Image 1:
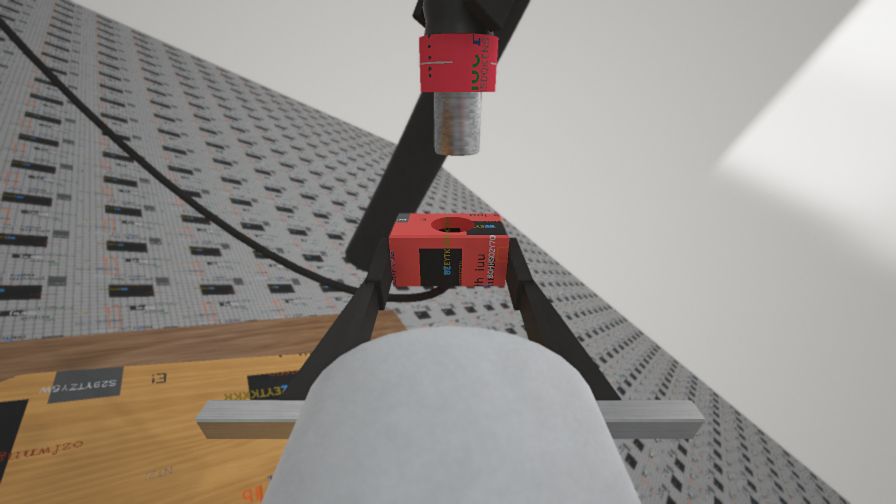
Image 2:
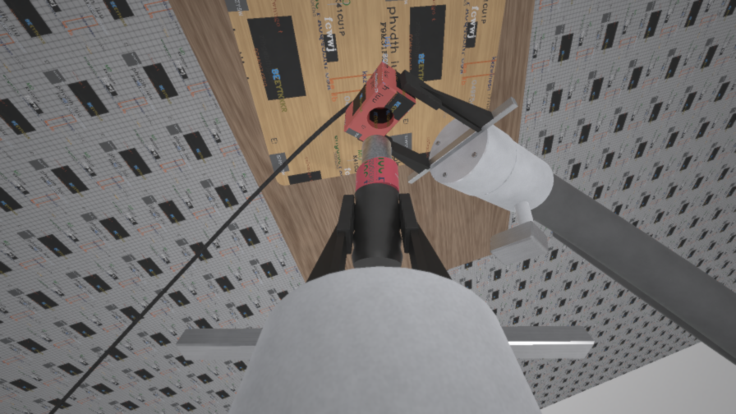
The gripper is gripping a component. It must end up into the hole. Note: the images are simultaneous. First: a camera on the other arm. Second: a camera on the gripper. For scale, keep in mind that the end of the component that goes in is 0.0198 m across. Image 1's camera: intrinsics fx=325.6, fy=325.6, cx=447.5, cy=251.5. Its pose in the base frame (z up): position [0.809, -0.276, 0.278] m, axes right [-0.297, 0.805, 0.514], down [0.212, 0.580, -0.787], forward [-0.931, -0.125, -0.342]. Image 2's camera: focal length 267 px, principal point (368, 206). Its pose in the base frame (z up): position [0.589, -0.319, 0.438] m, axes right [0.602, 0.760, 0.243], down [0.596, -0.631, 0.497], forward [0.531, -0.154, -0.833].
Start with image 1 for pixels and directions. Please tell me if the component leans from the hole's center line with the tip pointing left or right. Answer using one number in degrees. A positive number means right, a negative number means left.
0

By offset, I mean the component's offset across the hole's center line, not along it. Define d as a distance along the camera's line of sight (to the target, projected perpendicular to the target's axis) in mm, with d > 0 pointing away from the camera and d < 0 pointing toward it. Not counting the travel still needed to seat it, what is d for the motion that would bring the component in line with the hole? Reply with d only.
-5.2

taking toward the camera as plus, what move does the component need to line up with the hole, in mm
+5.2 mm
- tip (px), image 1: (457, 152)
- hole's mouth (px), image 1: (452, 224)
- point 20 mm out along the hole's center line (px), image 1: (452, 182)
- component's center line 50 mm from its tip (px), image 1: (458, 14)
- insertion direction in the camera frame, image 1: [0.00, 0.90, 0.44]
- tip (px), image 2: (376, 145)
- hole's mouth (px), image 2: (380, 118)
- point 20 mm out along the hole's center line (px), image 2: (380, 137)
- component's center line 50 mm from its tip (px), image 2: (376, 207)
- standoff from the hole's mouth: 32.2 mm
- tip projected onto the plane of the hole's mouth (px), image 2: (376, 113)
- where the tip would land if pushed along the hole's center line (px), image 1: (456, 220)

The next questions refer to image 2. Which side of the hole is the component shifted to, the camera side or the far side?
The camera side, 4.5 mm.

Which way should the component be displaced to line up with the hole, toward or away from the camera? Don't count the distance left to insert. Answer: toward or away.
away
